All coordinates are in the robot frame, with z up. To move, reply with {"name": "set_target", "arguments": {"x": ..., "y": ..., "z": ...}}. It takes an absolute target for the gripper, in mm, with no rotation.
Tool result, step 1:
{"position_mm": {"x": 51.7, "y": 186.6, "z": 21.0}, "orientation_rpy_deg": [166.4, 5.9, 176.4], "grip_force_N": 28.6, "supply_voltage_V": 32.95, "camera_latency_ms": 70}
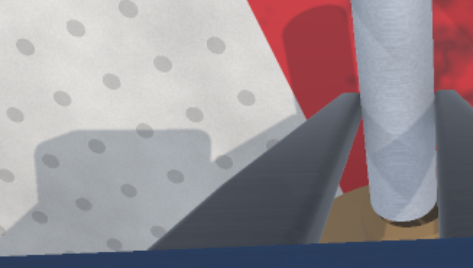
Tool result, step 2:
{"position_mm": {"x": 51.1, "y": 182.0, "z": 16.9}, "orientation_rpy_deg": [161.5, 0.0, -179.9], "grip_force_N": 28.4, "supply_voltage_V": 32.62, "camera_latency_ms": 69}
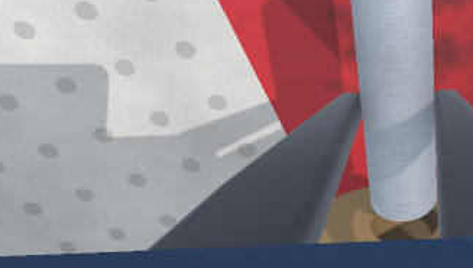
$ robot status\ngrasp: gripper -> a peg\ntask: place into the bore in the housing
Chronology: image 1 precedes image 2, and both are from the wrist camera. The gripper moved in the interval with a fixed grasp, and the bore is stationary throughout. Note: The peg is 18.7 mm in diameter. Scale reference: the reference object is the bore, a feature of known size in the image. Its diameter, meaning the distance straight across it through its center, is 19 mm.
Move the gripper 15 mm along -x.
{"name": "set_target", "arguments": {"x": 36.1, "y": 182.0, "z": 16.9}}
